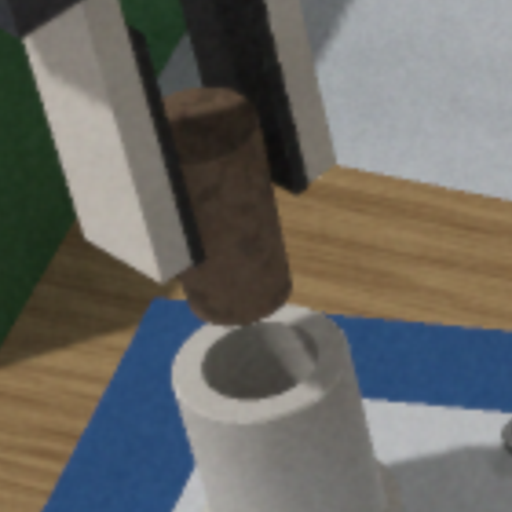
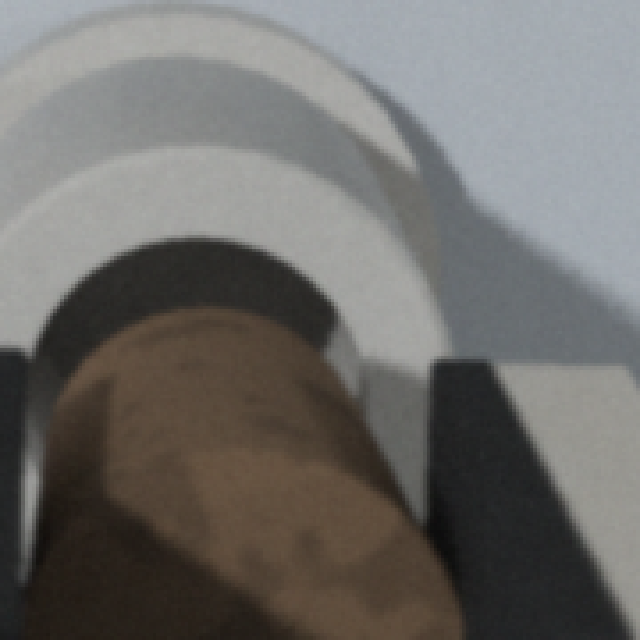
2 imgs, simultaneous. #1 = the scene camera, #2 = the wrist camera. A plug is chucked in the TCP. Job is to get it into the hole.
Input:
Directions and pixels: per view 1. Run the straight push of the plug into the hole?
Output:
Yes. It's lined up and straight, so guide it straight in.
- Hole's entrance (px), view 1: (259, 360)
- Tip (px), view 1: (240, 292)
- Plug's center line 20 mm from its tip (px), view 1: (204, 159)
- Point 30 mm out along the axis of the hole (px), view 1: (207, 166)
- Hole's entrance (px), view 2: (195, 407)
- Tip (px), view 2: (206, 468)
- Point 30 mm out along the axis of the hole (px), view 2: (229, 624)
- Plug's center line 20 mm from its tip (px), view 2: (232, 624)
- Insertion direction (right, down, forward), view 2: [0.00, -0.09, 1.00]
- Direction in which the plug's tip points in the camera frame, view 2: [0.00, -0.09, 1.00]
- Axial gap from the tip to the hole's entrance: 10.8 mm
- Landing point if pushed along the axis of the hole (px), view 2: (195, 401)
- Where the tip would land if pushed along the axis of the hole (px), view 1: (258, 359)
